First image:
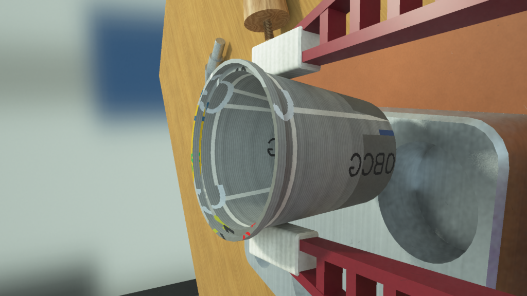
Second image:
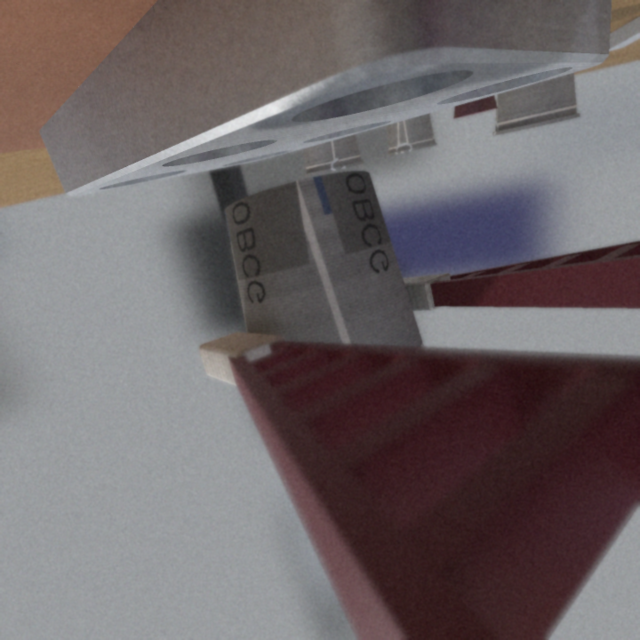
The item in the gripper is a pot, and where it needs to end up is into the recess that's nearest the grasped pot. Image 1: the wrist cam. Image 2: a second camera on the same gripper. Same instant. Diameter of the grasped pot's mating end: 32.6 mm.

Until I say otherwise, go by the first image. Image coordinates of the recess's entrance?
(420, 201)

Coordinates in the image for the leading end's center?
(351, 151)

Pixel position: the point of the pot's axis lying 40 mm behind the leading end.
(240, 150)

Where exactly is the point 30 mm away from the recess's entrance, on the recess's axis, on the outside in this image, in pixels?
(336, 216)

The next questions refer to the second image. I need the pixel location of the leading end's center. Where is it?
(297, 194)

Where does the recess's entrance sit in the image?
(378, 99)

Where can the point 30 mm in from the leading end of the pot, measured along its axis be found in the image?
(329, 323)

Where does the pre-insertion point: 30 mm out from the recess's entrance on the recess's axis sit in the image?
(398, 244)

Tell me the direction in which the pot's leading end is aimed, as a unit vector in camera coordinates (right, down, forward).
[-0.24, -0.96, -0.17]

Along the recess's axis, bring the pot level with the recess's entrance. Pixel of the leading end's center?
(281, 122)

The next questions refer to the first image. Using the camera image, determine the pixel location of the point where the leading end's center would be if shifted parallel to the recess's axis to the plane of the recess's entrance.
(386, 148)

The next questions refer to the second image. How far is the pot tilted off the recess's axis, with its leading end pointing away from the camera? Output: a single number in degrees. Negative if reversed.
+10.8

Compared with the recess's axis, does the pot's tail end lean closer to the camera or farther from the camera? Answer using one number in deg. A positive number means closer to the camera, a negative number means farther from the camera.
+10.8

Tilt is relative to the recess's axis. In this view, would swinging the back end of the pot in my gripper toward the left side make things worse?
No

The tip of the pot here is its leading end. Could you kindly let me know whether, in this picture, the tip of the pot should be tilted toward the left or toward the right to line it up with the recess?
The tip should be tilted toward the right.

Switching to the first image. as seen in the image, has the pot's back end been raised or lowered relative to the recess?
it's been raised.

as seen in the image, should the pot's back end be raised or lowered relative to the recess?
it should be lowered.
